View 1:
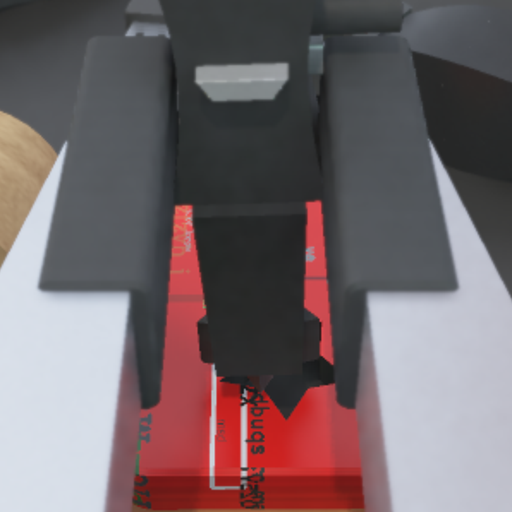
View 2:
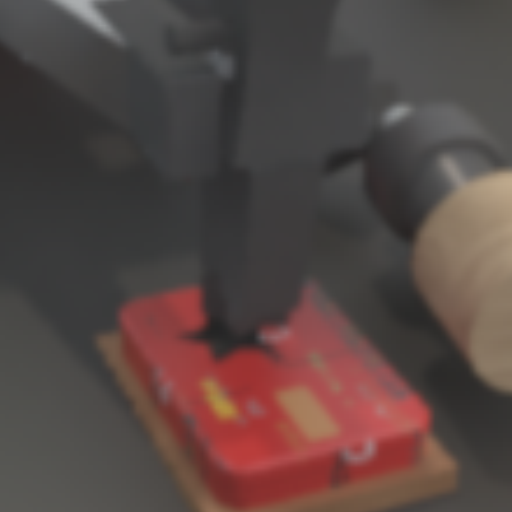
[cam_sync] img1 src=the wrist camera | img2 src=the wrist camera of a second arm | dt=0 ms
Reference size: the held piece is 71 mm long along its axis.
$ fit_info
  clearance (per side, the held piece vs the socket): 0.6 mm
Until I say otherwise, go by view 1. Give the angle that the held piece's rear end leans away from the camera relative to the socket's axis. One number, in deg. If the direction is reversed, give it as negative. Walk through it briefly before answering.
If it were straight, the held piece would be seen about 40° from end-on
It's seen about 41° from end-on
Its rear end leans 41 - 40 = 1° further from the camera, so its tip points nearer to the camera
=> +1
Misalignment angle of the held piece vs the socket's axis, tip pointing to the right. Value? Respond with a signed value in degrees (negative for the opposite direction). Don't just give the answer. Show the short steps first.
Tip at (260, 347)
50 mm back along its center line: (244, 72)
If it were straight, that would be at (259, 75)
The difference has a component of 14.6 px to the left
At about 8.32 px/mm, that's 14.6 / 8.32 = 1.8 mm
Its rear end leans asin(1.8 / 50) = 2° that way, so its tip points to the right
=> +2
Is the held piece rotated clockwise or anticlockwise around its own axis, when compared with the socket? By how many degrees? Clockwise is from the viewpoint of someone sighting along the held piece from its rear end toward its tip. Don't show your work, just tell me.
0°
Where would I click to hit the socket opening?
(284, 363)
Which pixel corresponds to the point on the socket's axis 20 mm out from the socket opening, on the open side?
(286, 272)
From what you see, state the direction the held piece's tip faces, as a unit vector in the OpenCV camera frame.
[0.04, 0.79, 0.61]
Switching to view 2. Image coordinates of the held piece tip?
(246, 314)
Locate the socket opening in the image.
(228, 335)
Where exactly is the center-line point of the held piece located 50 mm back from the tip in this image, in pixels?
(266, 72)
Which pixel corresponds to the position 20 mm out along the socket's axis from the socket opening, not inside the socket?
(230, 244)
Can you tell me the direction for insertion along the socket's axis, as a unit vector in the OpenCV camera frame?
[-0.04, 0.88, 0.47]
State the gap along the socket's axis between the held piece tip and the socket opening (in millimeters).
3.9 mm
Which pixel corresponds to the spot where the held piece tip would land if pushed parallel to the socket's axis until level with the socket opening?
(246, 331)
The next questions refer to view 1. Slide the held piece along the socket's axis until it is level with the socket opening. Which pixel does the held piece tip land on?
(260, 363)
